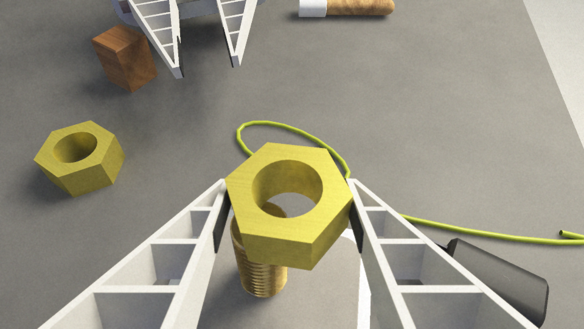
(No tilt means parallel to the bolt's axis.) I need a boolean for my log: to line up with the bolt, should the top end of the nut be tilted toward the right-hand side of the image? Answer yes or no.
yes
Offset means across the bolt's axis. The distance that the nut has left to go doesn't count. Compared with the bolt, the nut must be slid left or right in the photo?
Left
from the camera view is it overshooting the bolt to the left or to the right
to the right
